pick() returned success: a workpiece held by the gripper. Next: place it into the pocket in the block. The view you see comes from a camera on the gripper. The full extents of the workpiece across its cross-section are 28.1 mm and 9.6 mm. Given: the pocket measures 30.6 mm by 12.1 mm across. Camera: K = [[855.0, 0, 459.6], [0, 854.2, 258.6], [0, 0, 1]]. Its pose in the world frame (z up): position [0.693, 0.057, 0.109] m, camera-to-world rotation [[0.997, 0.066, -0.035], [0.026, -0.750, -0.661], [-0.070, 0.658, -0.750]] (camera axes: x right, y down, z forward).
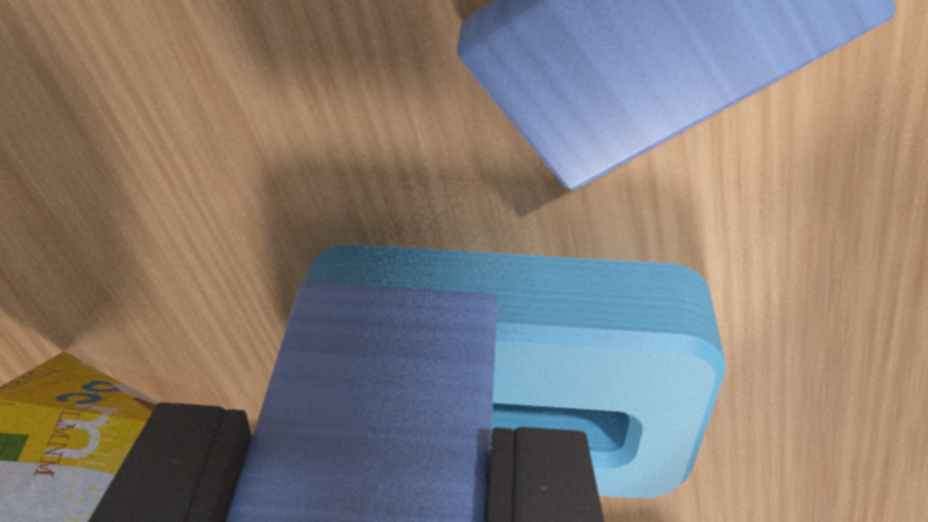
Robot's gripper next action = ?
Shift the workpiece 23.1 mm right and 32.9 mm away from the camera. Then guide it straight in.
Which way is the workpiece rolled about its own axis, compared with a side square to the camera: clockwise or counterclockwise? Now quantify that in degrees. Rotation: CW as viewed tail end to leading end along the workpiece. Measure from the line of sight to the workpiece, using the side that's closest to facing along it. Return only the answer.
Counterclockwise, 9°
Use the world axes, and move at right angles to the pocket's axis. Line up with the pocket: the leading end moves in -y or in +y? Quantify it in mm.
-y, 33.2 mm
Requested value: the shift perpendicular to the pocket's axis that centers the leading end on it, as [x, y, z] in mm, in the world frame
[22.8, -33.2, 0.0]
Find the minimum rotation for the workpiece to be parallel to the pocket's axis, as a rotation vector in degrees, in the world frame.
[0, 0, 0]
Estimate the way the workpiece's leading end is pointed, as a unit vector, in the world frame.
[0.00, 0.00, -1.00]
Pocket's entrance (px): (538,435)
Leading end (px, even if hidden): (398,307)
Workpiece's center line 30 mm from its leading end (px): (367,488)
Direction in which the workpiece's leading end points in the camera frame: [0.07, -0.66, 0.75]
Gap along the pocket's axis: 4.6 mm
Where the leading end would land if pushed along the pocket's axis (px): (402,285)
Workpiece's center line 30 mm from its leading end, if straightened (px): (367,488)
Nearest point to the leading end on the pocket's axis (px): (538,458)
